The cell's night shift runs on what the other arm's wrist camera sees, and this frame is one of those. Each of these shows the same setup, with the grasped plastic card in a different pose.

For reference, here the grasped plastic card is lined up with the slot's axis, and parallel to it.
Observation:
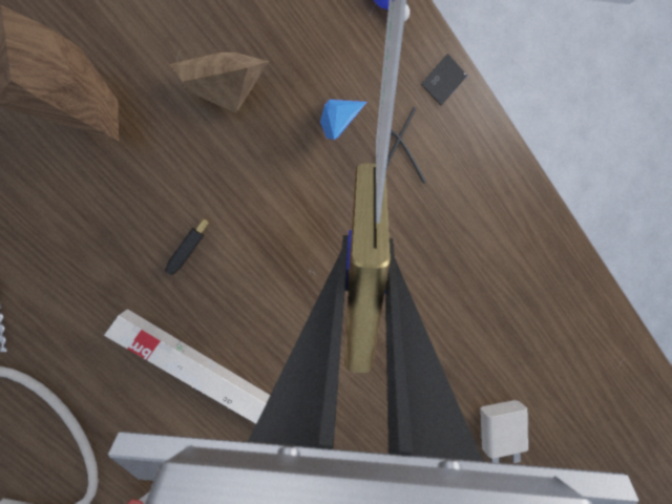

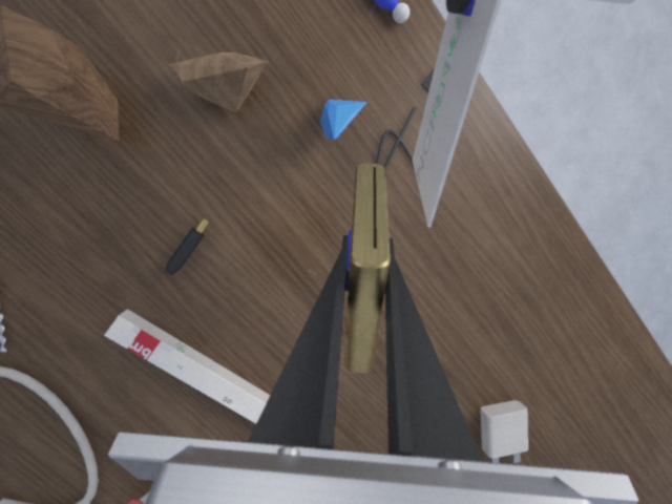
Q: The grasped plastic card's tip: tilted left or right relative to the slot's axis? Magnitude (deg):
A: 4 degrees left
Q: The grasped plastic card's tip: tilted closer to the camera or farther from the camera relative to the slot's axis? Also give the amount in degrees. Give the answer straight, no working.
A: 7 degrees closer
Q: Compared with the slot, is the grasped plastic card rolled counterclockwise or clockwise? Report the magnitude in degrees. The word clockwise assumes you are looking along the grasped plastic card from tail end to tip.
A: 0 degrees
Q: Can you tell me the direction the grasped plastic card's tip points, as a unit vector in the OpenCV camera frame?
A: [-0.10, 0.79, 0.61]

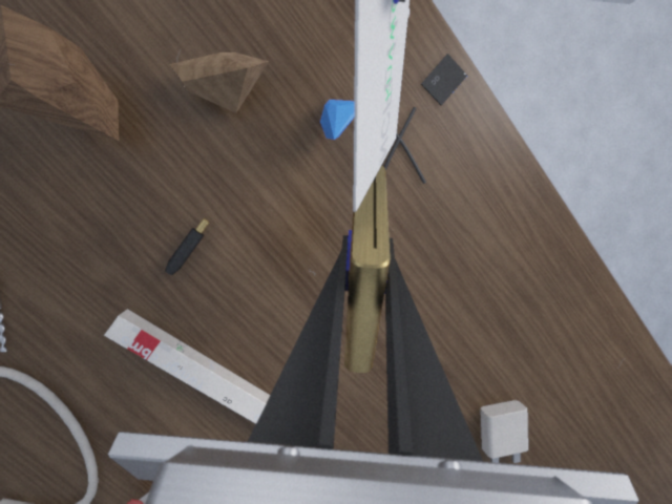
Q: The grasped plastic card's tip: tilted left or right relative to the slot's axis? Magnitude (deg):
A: 2 degrees right
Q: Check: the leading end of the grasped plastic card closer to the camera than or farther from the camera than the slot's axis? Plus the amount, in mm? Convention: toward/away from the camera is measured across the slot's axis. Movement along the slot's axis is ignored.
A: 7.8 mm farther
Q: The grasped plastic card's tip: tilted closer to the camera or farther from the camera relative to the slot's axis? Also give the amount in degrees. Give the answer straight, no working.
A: 3 degrees farther
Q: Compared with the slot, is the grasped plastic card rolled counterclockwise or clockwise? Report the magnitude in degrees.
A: 17 degrees clockwise
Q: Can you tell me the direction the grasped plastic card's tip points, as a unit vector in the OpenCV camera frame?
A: [0.03, 0.70, 0.71]

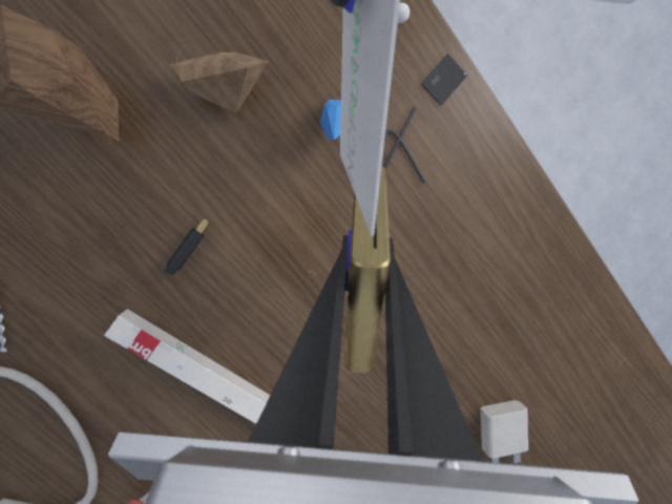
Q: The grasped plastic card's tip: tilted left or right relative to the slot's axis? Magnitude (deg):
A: 0 degrees
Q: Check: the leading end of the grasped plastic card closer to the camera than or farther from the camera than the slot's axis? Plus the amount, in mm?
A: 4.1 mm closer
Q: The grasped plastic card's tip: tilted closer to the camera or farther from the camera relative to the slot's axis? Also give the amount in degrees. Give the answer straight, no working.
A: 0 degrees
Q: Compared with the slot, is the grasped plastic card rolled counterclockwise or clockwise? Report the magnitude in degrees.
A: 14 degrees counterclockwise
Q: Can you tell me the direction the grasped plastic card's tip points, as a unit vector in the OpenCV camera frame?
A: [-0.01, 0.73, 0.69]

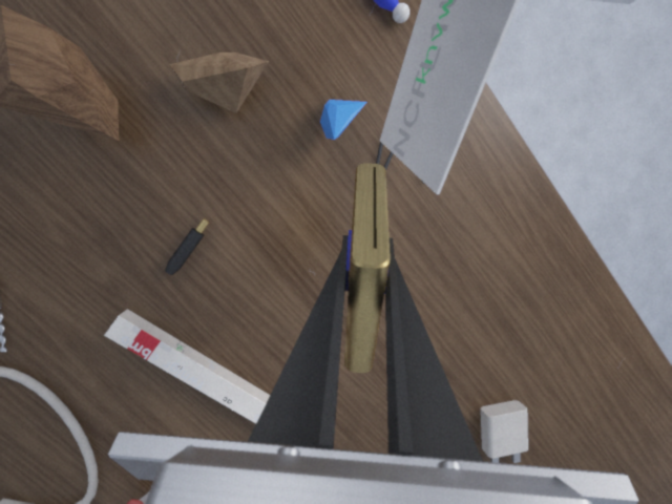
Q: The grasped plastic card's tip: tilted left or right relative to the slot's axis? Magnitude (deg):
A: 11 degrees left
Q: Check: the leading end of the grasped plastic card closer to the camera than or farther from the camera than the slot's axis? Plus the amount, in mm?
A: 1.6 mm closer
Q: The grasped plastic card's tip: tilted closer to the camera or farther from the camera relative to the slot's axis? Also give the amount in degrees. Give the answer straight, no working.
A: 15 degrees closer
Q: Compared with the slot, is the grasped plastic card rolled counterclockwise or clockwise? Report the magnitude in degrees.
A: 15 degrees counterclockwise
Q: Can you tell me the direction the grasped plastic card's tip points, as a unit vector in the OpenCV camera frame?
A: [-0.24, 0.84, 0.49]

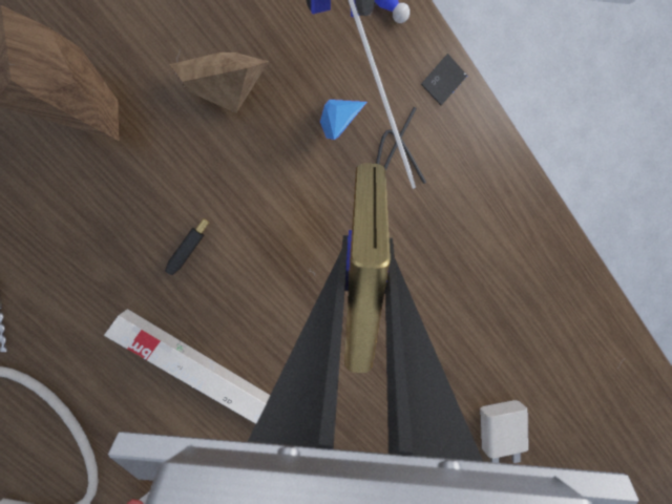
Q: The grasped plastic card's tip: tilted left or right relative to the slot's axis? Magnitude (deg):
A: 27 degrees right
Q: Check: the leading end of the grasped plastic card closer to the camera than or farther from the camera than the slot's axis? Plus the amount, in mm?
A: 4.4 mm farther
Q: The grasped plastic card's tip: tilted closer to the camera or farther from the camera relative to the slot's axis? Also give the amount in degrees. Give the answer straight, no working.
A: 21 degrees closer
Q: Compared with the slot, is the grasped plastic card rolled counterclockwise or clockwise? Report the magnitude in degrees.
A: 0 degrees
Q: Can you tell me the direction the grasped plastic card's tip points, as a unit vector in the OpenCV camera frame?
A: [0.38, 0.88, 0.29]
